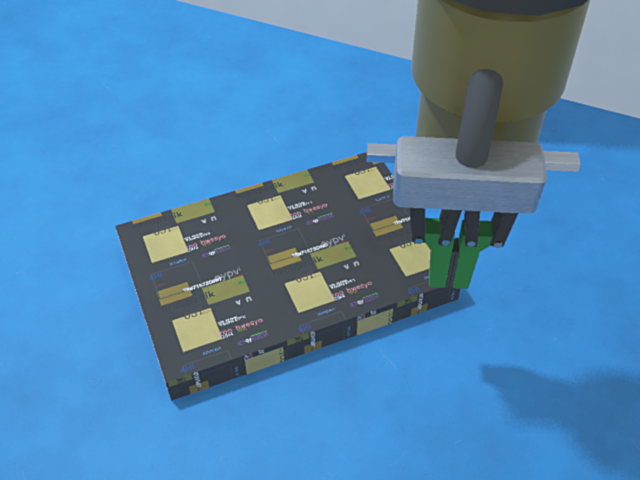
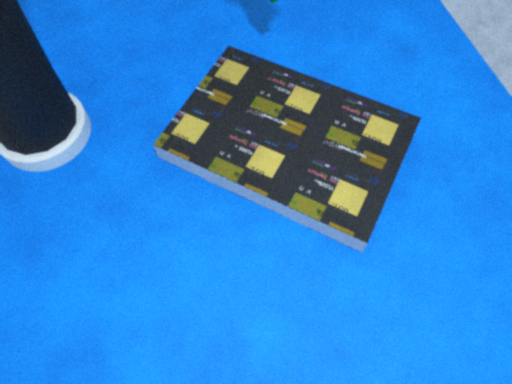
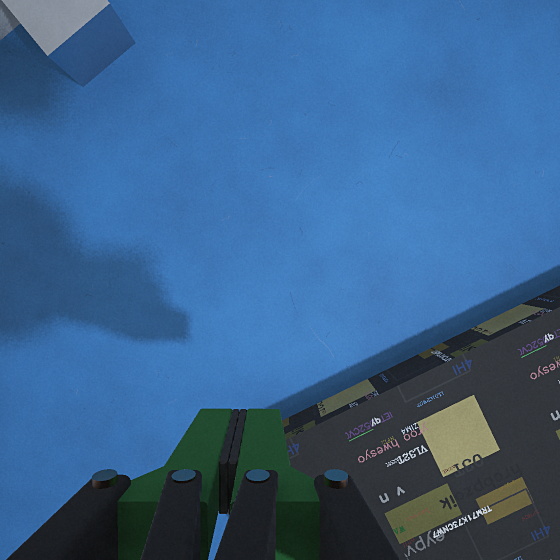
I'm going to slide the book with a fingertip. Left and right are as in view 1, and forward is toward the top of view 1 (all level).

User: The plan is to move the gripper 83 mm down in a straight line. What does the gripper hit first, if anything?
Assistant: The table
